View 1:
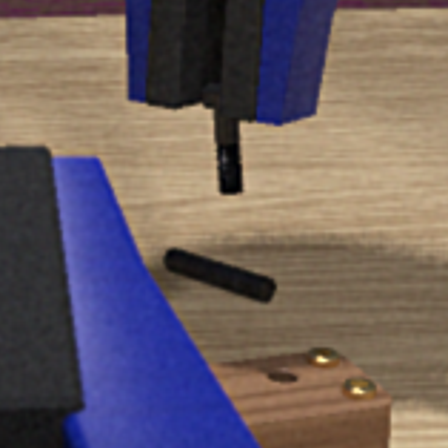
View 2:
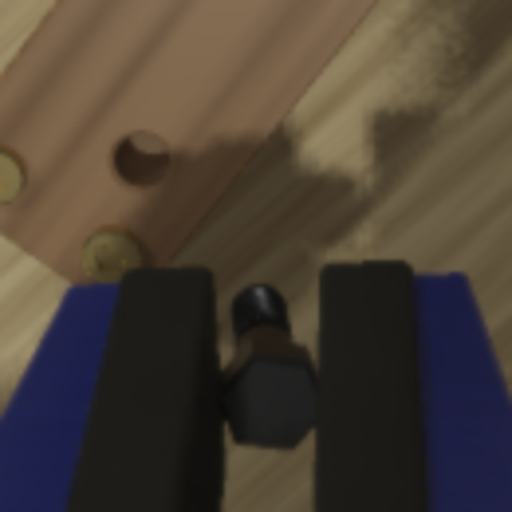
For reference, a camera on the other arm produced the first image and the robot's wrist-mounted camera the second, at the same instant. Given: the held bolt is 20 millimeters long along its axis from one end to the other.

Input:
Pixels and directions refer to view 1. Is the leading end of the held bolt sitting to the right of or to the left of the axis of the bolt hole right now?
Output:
Left
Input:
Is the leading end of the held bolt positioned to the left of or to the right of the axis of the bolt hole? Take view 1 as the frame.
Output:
Left
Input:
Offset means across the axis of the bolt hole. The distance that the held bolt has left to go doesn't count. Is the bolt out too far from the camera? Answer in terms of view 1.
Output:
Yes
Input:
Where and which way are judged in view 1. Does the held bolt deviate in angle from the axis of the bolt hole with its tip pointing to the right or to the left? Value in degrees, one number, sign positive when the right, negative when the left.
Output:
5
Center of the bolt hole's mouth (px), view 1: (282, 375)
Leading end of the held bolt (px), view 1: (231, 192)
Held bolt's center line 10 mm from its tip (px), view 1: (227, 139)
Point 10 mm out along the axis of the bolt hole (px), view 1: (284, 323)
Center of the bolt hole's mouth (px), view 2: (141, 162)
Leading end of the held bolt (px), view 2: (259, 308)
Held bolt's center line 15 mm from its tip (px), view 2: (269, 378)
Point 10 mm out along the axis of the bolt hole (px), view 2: (130, 194)
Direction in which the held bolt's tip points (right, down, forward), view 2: [-0.15, -0.26, 0.95]
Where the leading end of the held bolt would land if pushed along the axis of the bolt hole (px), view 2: (273, 190)
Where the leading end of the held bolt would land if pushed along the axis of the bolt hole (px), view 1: (227, 352)
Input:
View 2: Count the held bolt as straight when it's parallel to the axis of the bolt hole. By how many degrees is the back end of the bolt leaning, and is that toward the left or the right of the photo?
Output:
5°, toward the right.
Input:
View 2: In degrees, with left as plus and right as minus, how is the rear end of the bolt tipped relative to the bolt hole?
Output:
-5°
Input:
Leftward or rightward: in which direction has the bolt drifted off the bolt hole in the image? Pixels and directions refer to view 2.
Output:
Rightward
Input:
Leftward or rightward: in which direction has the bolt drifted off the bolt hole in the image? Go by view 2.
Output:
Rightward
